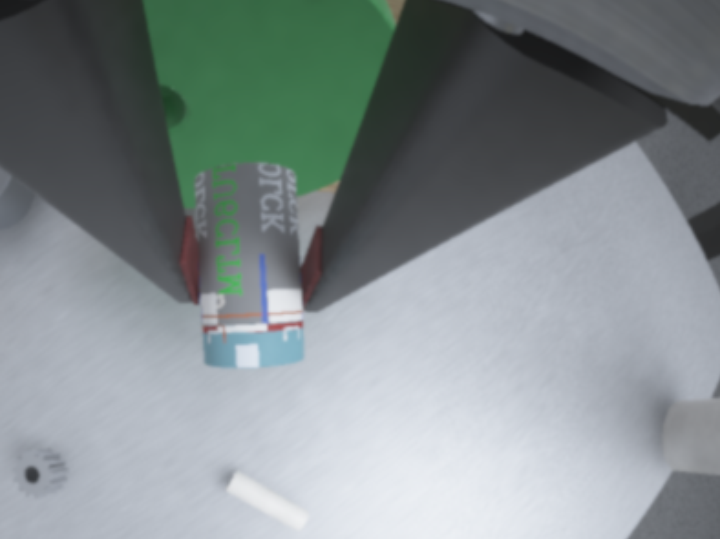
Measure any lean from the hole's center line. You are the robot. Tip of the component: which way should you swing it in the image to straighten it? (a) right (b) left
a
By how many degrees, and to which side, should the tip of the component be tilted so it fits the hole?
7° to the right
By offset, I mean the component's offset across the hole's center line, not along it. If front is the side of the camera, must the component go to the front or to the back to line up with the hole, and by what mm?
To the back, 18.1 mm.
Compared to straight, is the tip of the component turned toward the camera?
Yes
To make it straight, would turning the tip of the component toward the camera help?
No
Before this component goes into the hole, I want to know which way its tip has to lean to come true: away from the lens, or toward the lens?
Away from the lens
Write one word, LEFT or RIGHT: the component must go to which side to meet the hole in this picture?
LEFT
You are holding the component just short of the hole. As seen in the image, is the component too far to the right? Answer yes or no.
Yes
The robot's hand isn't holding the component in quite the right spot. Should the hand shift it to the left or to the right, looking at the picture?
It should shift it to the left.
